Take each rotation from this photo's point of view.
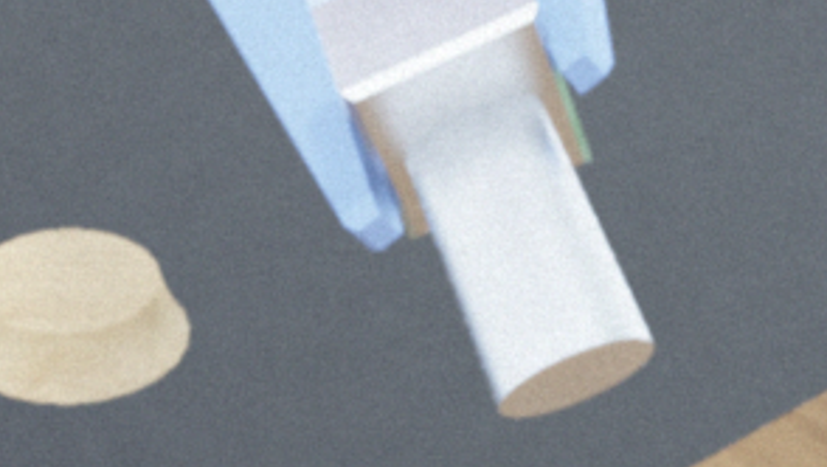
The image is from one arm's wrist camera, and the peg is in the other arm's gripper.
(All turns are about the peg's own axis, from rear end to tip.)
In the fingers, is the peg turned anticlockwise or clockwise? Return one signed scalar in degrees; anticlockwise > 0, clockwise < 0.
-18
